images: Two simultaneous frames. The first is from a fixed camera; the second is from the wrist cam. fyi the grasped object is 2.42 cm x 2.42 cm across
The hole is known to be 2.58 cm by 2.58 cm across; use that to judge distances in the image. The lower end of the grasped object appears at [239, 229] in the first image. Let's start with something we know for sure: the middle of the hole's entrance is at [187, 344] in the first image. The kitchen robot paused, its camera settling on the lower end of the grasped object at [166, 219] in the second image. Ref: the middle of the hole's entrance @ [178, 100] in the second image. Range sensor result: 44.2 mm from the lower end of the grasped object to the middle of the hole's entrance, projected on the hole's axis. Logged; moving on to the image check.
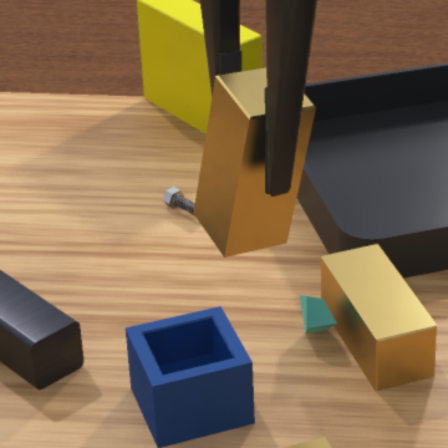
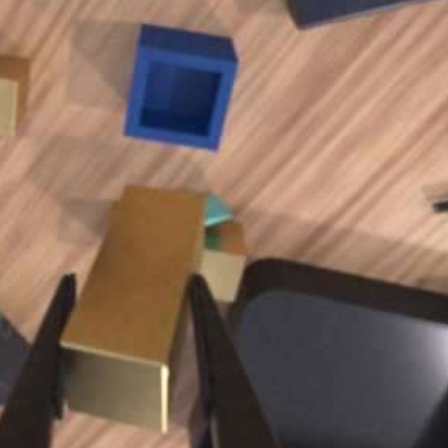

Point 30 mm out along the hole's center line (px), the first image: [183, 275]
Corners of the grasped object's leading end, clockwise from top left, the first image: [195, 215], [253, 203], [284, 243], [224, 257]
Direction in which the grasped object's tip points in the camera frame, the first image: [-0.20, 0.76, 0.61]
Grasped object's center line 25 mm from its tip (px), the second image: [147, 278]
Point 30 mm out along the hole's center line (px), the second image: [179, 139]
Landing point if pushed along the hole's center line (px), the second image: [167, 150]
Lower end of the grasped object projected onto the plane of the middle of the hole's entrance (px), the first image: [244, 332]

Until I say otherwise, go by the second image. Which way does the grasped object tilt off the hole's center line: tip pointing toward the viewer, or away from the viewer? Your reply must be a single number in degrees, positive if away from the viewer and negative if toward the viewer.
-6

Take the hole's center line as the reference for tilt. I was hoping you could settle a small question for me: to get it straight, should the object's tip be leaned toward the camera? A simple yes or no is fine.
No

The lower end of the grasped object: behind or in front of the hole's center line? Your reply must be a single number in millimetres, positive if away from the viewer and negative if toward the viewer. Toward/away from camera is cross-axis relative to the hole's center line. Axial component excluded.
20.5

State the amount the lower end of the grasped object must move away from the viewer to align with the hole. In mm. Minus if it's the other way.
-20.5

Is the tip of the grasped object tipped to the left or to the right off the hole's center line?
Right

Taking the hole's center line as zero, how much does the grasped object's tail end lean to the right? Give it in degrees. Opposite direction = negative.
-11

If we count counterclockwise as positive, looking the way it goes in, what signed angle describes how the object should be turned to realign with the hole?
-9°

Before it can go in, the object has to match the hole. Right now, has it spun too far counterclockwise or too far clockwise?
counterclockwise

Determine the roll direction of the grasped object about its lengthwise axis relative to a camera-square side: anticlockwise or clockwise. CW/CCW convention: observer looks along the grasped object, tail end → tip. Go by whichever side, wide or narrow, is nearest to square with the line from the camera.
Anticlockwise
